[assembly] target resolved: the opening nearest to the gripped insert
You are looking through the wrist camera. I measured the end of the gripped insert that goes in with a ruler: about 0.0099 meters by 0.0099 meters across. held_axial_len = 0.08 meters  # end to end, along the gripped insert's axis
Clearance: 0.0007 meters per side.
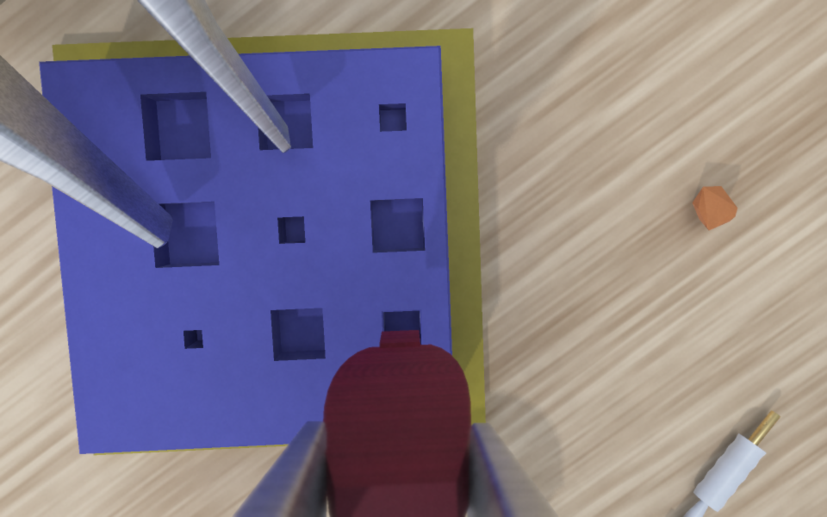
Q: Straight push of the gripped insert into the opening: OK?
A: Yes. It's lined up and straight, so guide it straight in.
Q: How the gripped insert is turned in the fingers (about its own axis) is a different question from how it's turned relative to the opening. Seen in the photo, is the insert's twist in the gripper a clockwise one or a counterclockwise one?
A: It's a counterclockwise twist.
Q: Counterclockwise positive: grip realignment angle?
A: -3°
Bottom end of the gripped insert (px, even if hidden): (401, 348)
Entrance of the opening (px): (402, 329)
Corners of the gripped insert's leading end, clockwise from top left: (382, 331), (417, 330), (419, 364), (384, 366)
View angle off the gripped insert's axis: 14 deg
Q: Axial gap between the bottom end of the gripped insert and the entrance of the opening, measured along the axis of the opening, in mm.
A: Hard to tell when looking along the axis: probably 11 to 30 mm. A side view would settle it.
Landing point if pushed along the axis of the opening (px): (401, 330)
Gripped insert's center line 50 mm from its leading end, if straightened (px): (399, 419)
